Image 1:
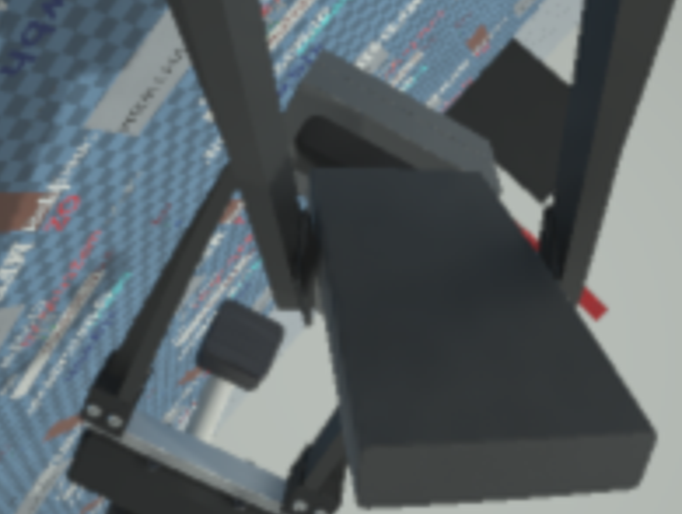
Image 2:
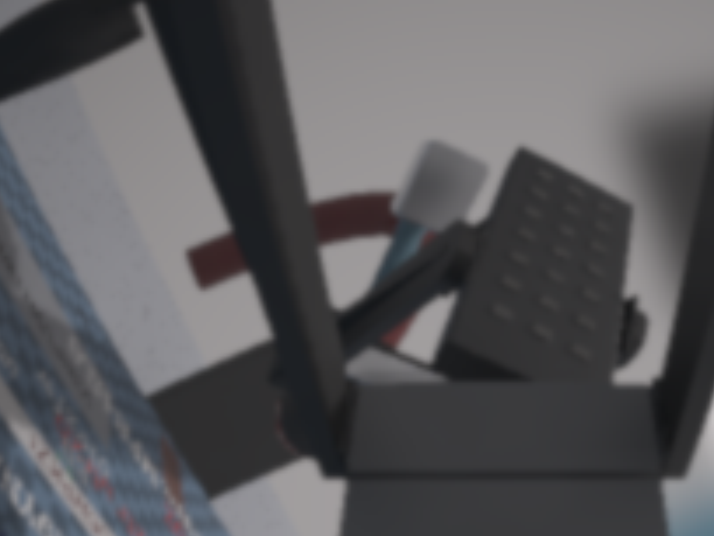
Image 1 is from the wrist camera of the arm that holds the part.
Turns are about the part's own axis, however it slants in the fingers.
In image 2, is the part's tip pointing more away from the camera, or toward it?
toward
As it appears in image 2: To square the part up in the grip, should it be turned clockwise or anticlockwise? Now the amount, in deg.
clockwise, 7.0°
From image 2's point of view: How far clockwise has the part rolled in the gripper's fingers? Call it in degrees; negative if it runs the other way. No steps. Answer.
-7.0
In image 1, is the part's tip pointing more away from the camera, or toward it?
away
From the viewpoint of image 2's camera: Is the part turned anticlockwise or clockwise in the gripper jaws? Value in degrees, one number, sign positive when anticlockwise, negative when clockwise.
+7.0
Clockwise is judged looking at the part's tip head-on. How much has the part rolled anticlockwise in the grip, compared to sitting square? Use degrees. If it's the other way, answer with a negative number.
+7.0
